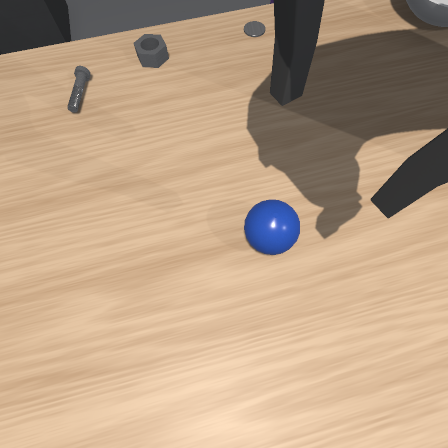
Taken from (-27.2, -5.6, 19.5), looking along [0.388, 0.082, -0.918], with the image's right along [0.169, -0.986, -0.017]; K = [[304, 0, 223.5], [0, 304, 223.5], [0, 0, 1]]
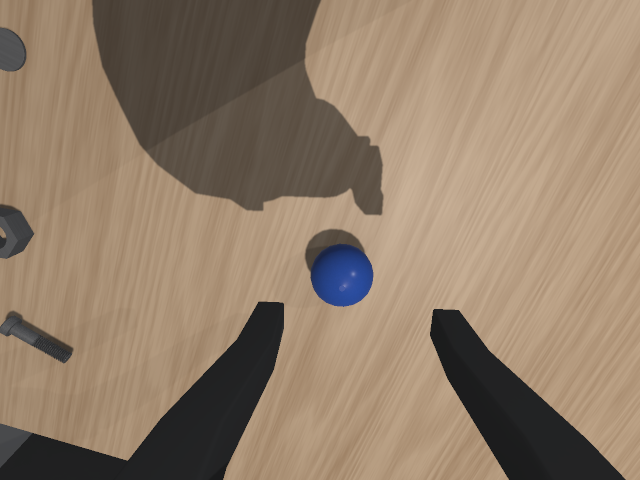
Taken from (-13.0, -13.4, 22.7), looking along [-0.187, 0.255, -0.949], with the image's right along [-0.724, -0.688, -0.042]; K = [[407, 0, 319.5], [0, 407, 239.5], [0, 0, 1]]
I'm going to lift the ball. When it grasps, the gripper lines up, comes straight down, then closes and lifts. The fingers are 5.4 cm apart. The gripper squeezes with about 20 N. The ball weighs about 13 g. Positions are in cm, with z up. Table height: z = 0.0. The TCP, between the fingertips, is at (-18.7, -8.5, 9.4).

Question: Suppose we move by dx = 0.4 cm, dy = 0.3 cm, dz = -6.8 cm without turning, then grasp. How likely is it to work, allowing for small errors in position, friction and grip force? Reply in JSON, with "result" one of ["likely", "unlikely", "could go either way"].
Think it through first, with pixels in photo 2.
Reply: Open fingertips: (290, 252) and (393, 256)
Their height above the table: 2.6 cm
Way in: clear.
The fingers overlap it by 0.5 cm from their tips.
They meet a corner or a slope.
That's too steep for friction to hold.
Answer: {"result": "unlikely"}

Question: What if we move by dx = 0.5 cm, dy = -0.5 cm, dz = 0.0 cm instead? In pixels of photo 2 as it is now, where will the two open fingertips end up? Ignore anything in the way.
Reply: (283, 297) and (433, 304)

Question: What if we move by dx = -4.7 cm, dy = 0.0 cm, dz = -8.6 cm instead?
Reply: (361, 294) and (453, 298)

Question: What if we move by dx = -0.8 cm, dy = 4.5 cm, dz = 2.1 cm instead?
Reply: (208, 441) and (362, 450)

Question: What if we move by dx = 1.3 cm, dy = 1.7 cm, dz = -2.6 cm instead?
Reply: (243, 291) and (368, 297)

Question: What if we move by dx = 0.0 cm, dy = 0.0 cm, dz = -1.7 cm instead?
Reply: (289, 295) and (422, 301)

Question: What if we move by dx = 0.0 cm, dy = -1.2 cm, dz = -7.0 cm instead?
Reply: (316, 235) and (420, 239)

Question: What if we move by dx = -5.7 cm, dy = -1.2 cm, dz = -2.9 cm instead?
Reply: (401, 347) and (522, 353)

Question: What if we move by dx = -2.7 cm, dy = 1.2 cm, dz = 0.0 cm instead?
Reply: (315, 379) and (455, 385)
